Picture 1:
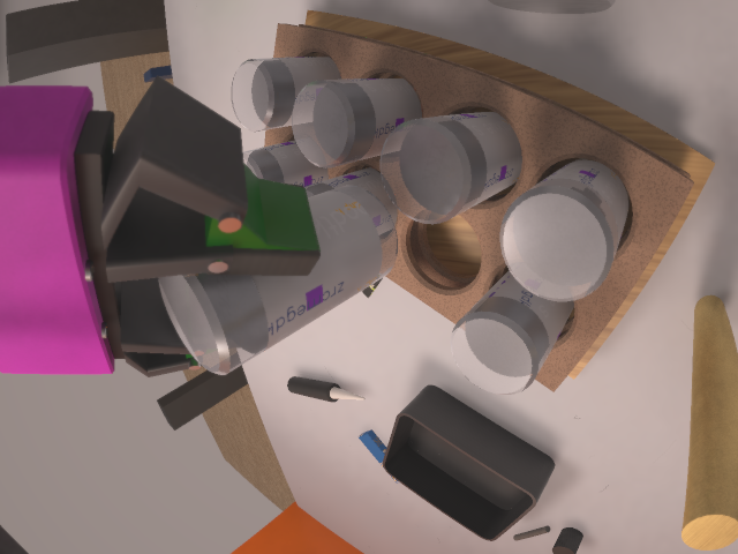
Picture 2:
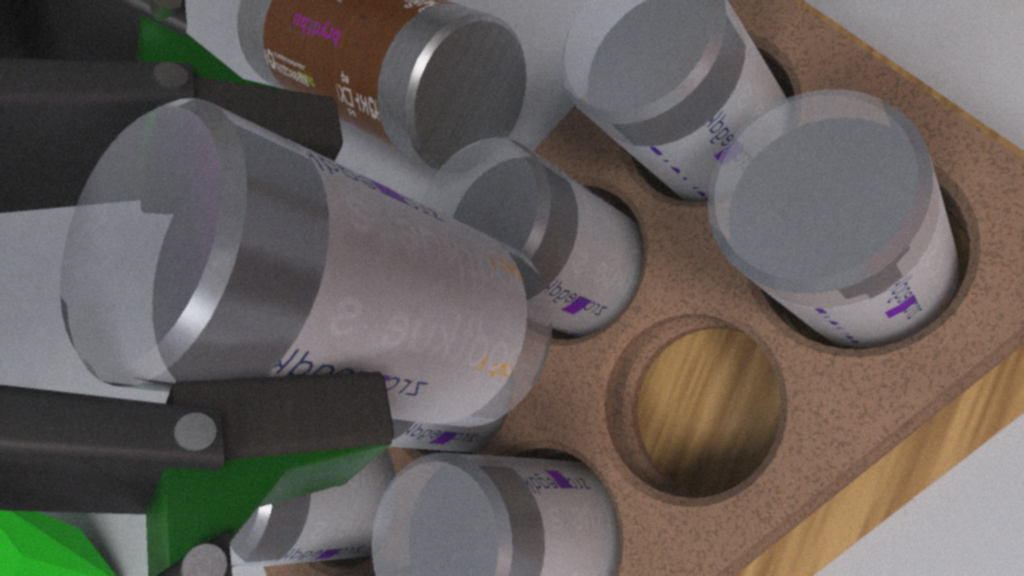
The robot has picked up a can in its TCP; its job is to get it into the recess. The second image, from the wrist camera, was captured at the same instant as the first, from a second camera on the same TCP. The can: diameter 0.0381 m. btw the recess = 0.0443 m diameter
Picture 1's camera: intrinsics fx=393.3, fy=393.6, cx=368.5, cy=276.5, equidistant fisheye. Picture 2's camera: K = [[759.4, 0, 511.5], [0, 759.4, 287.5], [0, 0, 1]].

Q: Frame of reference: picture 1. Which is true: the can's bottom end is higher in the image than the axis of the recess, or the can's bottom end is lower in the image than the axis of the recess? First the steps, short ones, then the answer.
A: Leading end at (360, 232), recess at (439, 251)
Gap along the axis ≈ 52.4 mm
Pushed straight in, it lands at (432, 200)
Its miss has a component of 48.7 px up in the image
Scale that way ≈ 2.05 px/mm
Offset = 48.7 / 2.05 = 23.8 mm
Final answer: Higher

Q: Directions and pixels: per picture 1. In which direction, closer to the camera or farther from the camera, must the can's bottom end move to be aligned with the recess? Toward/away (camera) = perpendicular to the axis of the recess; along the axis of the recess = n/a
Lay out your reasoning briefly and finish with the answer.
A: Picture 1: leading end at (360, 232), recess at (439, 251)
Picture 2: leading end at (476, 333), recess at (684, 402)
Let g be the gap along the axis, d the offset away from picture 1's camera, and s the offset downward in picture 1
s ≈ -23.8 mm
In picture 1 it looks 21.1 mm out along the axis: 0.6 g + 0.79 d + 0.08 s = 21.1
In picture 2 it looks -2.8 mm across the axis (down is positive): 0.95 d - 0.32 s = -2.8
Solving: g = 52.8 mm, d = -11.0 mm
Final answer: Farther
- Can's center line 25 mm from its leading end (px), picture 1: (312, 255)
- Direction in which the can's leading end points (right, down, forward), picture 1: [0.64, -0.38, 0.67]
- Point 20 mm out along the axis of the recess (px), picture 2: (651, 394)
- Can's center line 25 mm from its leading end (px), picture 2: (395, 309)
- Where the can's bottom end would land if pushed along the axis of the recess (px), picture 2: (593, 367)
